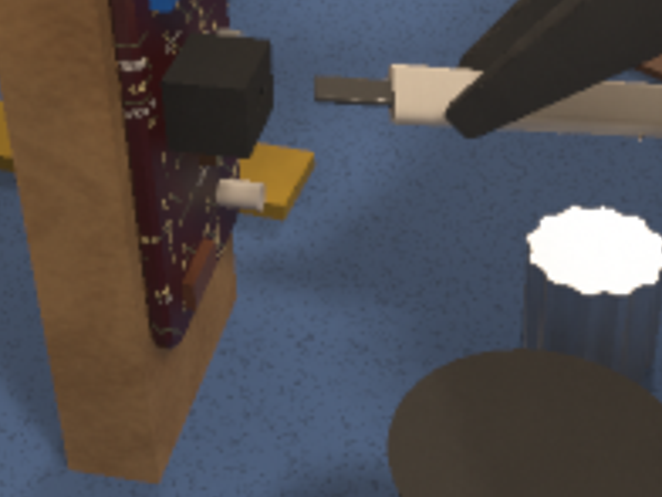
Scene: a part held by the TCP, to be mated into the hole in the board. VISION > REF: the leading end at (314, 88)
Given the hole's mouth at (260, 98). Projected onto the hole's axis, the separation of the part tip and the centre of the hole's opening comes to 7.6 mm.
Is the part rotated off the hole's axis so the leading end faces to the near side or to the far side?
near side
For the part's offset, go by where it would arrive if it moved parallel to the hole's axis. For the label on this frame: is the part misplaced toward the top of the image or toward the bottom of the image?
Top
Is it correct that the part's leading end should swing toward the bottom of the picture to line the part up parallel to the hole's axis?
no
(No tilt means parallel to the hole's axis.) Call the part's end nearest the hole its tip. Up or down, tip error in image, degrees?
Down 2°
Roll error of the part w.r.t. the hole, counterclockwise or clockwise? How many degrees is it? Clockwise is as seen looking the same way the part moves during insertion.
Hard to tell from this view: probably between 21° clockwise and 34° counterclockwise. I'd look again from closer, or from another side.
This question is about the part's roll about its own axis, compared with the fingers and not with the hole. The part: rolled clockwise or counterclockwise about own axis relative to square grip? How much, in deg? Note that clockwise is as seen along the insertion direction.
Can't tell exactly from this view: somewhere between 21° clockwise and 34° counterclockwise. A closer look or another angle would help.
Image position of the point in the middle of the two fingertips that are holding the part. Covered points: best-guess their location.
(461, 101)
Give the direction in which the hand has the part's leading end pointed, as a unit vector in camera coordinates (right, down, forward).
[-0.98, -0.06, -0.16]
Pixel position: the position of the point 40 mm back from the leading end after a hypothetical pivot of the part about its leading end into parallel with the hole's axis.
(613, 117)
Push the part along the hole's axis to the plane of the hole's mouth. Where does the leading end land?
(261, 83)
